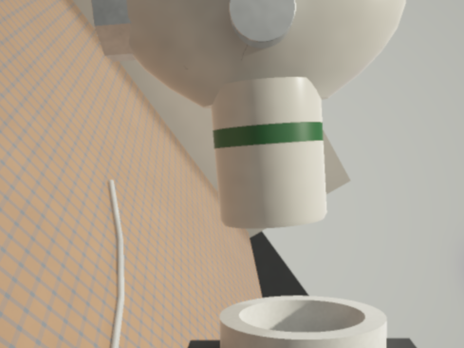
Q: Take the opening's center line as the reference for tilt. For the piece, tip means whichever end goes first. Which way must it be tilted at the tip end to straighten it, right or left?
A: left
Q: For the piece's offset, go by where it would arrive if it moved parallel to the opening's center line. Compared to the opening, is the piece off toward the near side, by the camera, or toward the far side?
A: Toward the far side, 11.1 mm.
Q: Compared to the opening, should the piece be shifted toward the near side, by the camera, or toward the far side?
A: Toward the near side, 11.1 mm.
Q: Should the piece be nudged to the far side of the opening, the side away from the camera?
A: No
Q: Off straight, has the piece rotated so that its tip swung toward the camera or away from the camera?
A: Away from the camera
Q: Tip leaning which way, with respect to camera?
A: Away from the camera.
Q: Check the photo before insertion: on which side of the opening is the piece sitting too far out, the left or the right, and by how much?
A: The left, 5.0 mm
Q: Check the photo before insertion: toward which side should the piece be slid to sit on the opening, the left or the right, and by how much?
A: The right, 5.0 mm
